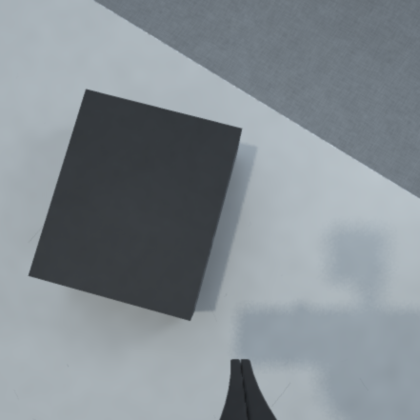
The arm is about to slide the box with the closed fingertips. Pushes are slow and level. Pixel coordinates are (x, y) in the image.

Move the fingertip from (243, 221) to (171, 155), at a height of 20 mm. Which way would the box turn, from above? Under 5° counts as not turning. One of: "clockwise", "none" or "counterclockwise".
counterclockwise
